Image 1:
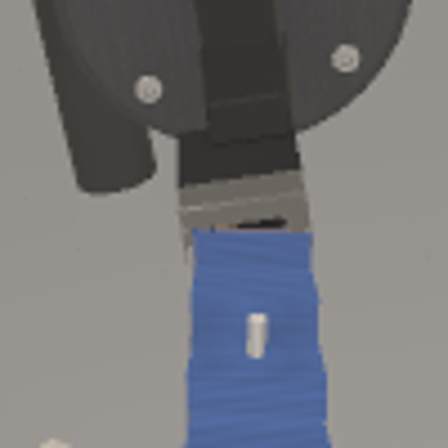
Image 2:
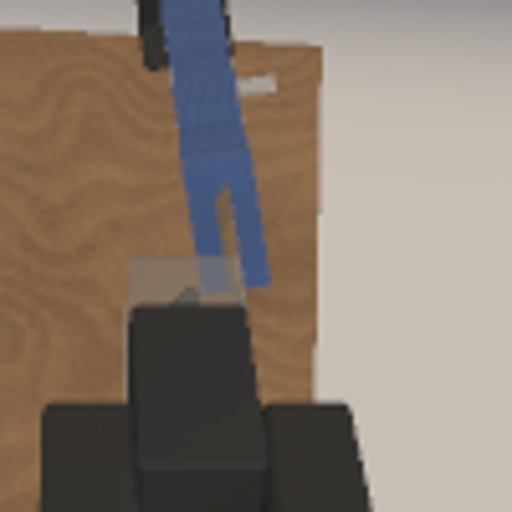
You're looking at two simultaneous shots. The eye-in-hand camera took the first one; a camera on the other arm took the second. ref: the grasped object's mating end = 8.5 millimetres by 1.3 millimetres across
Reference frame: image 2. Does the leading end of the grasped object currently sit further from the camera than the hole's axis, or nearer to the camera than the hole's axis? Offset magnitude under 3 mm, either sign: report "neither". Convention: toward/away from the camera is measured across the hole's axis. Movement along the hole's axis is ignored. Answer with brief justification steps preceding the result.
Image 2: leading end at (232,259), hole at (181,336)
Image 1: leading end at (251,232), hole at (246,232)
Let g be the gap along the axis, d the offset away from image 2's camera, and s the offset to the right in image 2
s ≈ 4.8 mm
In image 2 it looks 6.1 mm out along the axis: 0.61 g - 0.79 d + 0.02 s = 6.1
In image 1 it looks 0.5 mm across the axis (right is positive): -1.0 d + 0.07 s = 0.5
Solving: g = 9.6 mm, d = -0.2 mm
Answer: neither

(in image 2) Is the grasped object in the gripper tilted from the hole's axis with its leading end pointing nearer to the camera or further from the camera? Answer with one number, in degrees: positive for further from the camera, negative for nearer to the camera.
-2

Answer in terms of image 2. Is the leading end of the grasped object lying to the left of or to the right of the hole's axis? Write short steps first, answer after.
Leading end at (232,259), hole at (181,336)
Gap along the axis ≈ 9.6 mm
Pushed straight in, it lands at (241,328)
Its miss has a component of 61.2 px to the right
Scale that way ≈ 12.67 px/mm
Offset = 61.2 / 12.67 = 4.8 mm
Answer: Right
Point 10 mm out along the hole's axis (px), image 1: (250,271)
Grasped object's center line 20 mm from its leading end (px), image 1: (253,322)
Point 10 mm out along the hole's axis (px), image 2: (174,263)
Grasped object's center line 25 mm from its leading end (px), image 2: (209,119)
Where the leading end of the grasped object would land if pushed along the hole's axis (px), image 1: (247,196)

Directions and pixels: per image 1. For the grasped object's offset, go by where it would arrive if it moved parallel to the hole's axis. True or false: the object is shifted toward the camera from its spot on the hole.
True

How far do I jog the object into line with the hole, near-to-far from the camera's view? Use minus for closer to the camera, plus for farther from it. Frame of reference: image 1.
+4.8 mm
